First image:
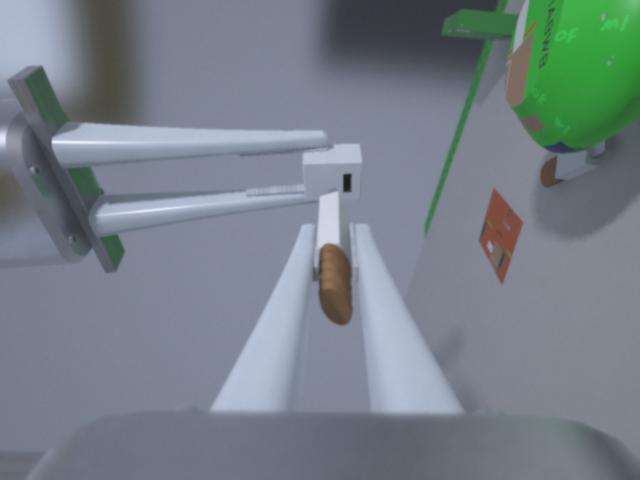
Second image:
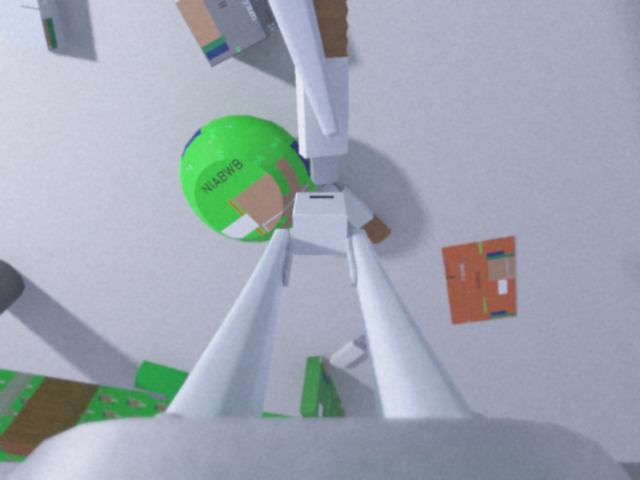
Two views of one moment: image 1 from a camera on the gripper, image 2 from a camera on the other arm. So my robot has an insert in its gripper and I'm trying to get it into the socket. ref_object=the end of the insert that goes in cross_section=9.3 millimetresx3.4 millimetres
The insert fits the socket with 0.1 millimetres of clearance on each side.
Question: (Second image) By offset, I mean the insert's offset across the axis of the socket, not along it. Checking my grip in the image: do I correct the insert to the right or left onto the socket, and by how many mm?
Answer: Left, 1 mm
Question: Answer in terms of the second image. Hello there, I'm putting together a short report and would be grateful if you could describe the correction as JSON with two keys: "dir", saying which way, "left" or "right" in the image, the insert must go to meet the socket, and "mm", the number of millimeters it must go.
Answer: {"dir": "left", "mm": 1}
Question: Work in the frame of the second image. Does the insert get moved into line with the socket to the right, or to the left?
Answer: left
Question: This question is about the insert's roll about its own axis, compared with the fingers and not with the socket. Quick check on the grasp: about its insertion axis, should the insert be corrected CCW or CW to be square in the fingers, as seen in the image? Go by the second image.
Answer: CW
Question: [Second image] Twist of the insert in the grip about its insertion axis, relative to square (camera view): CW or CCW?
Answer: CCW
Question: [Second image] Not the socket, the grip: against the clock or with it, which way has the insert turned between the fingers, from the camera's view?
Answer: against
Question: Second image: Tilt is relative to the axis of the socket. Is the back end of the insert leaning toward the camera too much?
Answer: Yes
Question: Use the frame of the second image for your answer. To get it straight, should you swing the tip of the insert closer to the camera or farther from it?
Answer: closer
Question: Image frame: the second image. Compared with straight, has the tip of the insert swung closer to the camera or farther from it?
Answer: farther
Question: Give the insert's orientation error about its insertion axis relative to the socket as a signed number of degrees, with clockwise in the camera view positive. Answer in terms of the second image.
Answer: -18°
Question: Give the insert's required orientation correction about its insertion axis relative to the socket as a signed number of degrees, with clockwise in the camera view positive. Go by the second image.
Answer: 18°
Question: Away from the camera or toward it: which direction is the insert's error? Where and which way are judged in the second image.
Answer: Toward the camera.
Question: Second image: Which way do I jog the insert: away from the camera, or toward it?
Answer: away
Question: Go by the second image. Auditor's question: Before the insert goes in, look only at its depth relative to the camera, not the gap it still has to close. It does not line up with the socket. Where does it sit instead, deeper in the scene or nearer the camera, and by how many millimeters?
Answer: Nearer the camera, 5 mm
